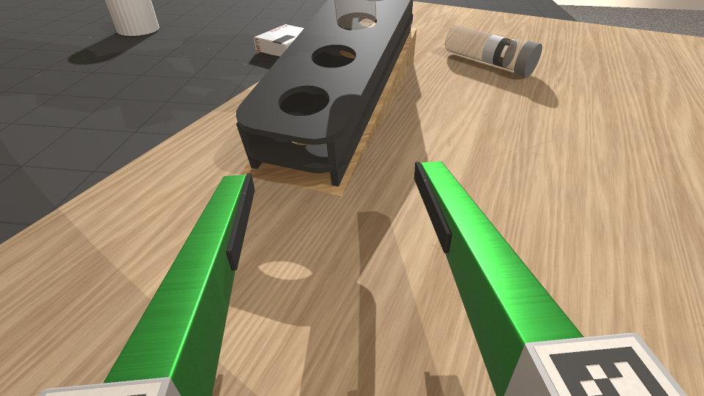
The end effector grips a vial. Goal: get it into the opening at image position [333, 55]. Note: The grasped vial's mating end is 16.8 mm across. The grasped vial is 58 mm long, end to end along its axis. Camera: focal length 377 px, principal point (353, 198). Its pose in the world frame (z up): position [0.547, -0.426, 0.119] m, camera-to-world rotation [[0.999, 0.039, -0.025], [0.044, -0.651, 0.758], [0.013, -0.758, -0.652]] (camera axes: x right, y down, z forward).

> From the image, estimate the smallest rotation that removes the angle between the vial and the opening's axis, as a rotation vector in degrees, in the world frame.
[-1, 2, 0]

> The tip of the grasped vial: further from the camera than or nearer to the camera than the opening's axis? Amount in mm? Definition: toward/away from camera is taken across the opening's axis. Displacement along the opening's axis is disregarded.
5 mm further

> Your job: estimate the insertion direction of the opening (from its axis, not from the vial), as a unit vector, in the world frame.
[0.04, 0.16, -0.99]

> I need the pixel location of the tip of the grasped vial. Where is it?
(356, 20)

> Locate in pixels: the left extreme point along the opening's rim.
(311, 57)

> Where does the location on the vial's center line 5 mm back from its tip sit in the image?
(355, 8)

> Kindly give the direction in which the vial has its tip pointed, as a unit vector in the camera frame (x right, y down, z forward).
[0.07, 0.63, 0.77]

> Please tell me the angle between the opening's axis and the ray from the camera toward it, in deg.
61.3

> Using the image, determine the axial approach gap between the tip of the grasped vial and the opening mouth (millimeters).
12

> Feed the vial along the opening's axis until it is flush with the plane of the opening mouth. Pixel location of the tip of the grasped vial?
(357, 48)

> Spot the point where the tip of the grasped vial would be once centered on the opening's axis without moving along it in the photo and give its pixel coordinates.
(331, 28)
